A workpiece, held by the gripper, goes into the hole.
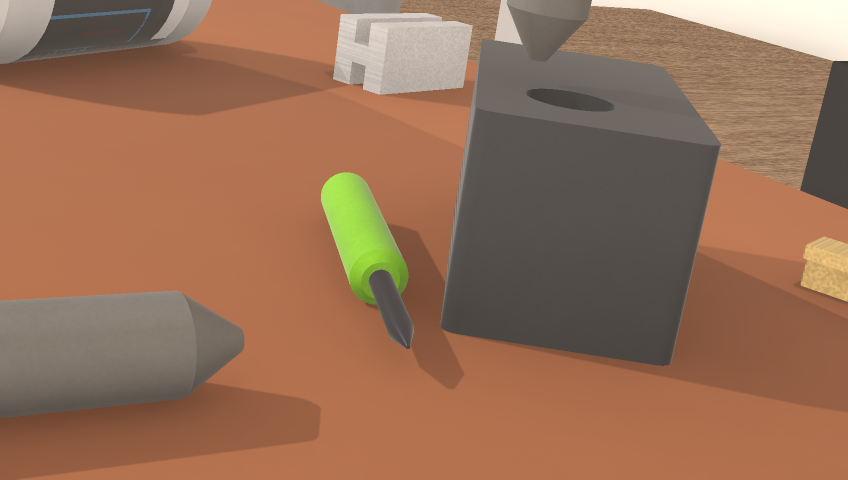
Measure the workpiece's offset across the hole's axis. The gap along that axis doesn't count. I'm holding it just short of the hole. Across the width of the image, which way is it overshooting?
To the left.
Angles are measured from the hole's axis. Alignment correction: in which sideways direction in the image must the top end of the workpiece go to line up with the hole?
Left
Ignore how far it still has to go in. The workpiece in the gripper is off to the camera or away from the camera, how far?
Away from the camera, 12.6 mm.
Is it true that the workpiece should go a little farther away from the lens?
No
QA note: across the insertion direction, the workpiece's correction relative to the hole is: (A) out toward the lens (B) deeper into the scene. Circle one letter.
A
